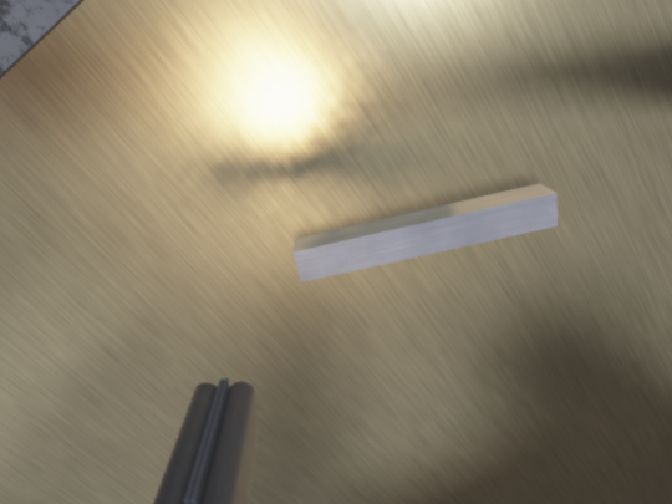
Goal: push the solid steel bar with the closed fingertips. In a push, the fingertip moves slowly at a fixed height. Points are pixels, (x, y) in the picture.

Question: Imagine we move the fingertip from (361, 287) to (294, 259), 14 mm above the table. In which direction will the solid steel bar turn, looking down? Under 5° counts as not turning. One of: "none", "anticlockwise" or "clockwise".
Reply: clockwise
